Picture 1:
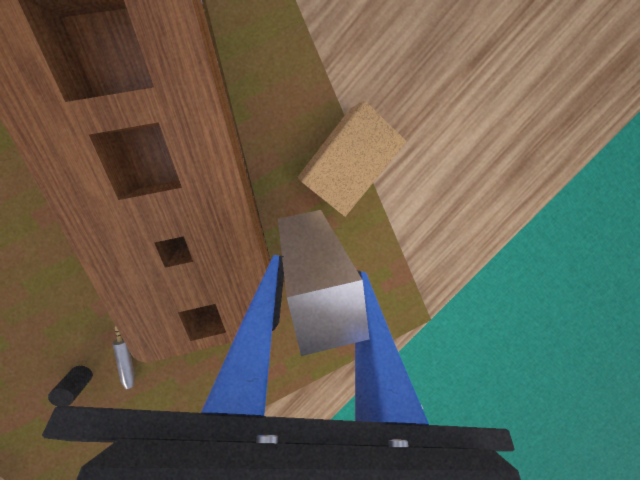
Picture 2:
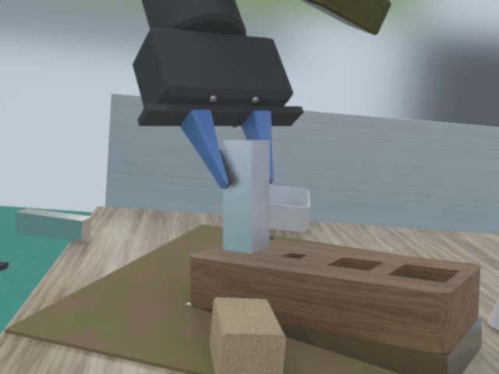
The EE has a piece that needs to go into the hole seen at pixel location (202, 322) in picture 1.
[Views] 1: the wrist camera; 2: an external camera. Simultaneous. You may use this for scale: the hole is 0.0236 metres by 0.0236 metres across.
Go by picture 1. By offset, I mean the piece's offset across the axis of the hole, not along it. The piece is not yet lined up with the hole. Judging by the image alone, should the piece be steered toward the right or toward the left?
Toward the left

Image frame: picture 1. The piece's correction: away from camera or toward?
Away from the camera.

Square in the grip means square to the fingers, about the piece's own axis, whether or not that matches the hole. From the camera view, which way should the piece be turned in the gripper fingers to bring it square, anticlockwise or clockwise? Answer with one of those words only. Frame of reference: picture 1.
clockwise

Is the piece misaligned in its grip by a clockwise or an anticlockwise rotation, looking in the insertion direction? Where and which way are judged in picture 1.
Anticlockwise
